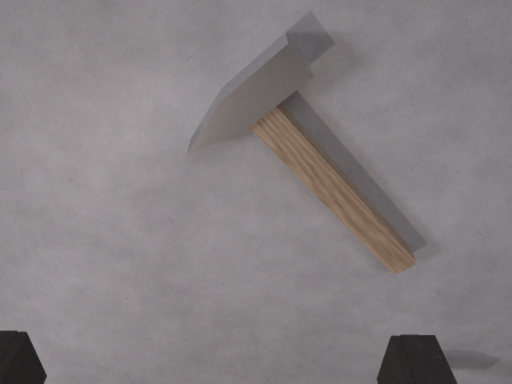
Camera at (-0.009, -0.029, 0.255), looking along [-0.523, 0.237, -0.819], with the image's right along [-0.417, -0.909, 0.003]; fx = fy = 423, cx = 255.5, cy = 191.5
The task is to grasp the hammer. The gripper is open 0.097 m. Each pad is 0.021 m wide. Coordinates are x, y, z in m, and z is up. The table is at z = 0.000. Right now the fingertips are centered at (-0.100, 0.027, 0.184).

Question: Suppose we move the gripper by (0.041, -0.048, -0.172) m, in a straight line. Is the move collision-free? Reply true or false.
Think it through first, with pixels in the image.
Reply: Path of the gripper's tip: (211, 355) to (280, 7)
Height above the table: 0.184 m to 0.012 m
Nothing is in the way.
Answer: true

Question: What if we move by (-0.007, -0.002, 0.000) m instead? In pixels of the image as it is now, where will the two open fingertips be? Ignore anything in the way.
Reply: (58, 365) and (394, 368)

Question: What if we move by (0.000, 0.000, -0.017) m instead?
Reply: (60, 304) and (368, 308)
